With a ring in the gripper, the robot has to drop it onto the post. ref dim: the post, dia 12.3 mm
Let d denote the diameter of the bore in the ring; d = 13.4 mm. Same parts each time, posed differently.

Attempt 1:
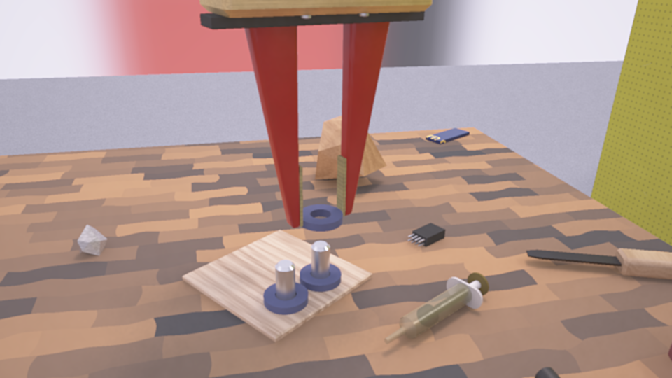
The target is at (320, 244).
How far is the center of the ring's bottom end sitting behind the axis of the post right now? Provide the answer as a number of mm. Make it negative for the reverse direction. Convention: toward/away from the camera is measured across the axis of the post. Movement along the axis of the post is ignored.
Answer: 0.0
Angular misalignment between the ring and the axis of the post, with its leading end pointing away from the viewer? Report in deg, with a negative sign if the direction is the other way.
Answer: 0.0

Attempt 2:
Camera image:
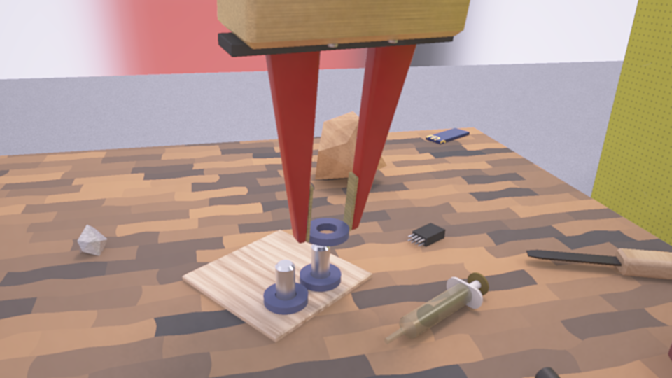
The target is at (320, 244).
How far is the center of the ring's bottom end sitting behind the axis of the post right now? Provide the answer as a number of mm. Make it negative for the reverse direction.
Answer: -7.5
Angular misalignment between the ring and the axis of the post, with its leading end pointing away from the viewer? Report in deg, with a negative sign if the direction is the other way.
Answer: 0.0

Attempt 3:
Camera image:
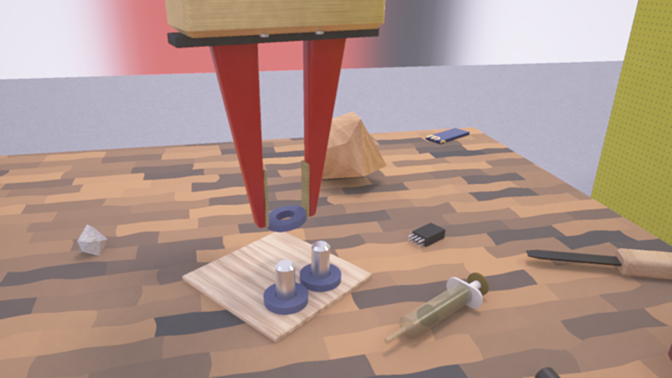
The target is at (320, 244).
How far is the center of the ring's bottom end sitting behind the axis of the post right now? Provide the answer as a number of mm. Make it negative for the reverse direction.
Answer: 22.9
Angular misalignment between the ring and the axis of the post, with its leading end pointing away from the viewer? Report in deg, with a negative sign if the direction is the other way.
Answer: 0.5

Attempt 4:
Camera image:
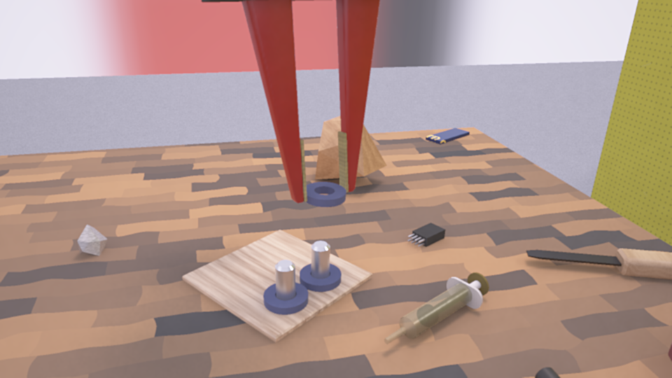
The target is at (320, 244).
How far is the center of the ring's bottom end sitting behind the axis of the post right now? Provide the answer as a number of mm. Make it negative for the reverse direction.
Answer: 11.6
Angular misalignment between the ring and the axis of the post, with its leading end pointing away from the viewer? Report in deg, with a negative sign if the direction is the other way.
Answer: 0.1

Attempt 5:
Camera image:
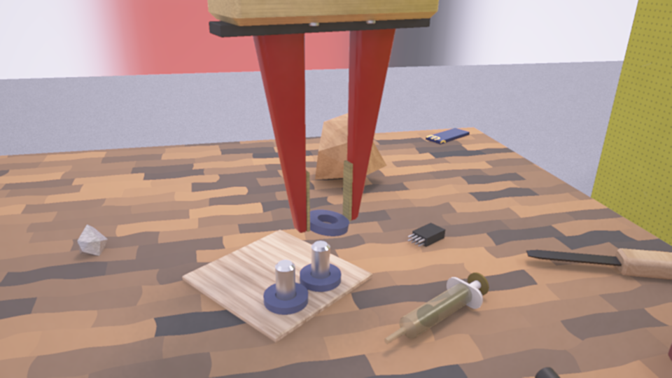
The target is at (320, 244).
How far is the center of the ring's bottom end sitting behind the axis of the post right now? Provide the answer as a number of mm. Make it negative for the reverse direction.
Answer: 0.1
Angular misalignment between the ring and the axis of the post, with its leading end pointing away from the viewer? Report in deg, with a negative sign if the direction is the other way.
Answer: -2.9

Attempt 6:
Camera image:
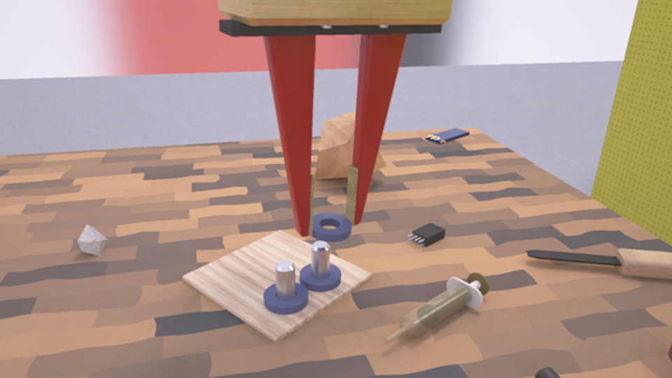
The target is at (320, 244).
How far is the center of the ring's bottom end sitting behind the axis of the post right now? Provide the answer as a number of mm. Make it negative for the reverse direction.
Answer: -4.6
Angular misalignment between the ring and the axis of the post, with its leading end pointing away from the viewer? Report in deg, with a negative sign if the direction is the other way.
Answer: 1.3

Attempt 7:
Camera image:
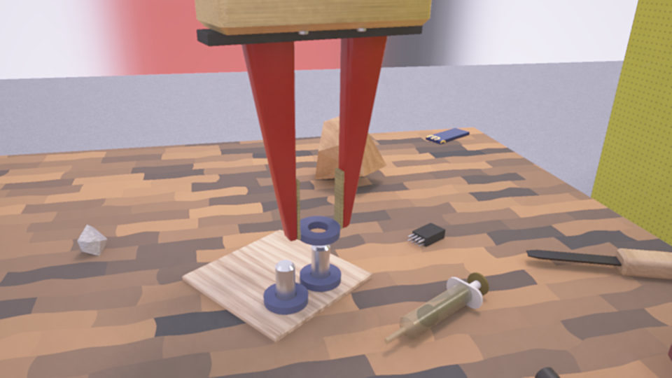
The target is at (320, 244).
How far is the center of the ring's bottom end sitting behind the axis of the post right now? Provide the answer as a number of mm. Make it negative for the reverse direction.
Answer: -3.9
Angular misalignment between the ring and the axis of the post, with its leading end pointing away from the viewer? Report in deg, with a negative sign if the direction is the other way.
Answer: 2.9
